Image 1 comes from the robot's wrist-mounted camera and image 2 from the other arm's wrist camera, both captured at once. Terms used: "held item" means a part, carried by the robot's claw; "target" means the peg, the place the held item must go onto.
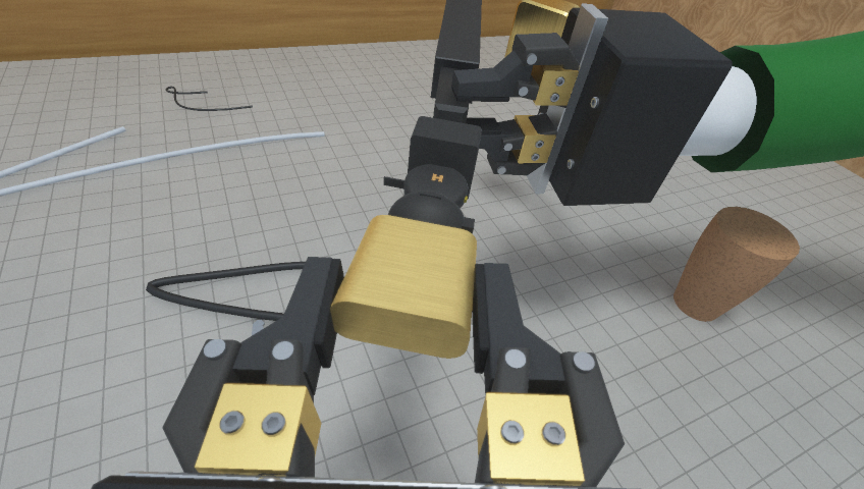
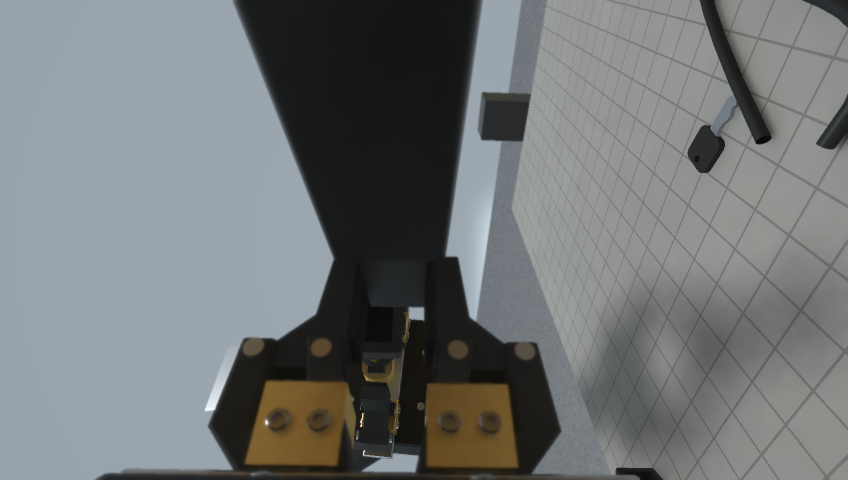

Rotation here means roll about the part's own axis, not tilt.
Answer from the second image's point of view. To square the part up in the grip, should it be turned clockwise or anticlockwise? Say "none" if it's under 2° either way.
clockwise
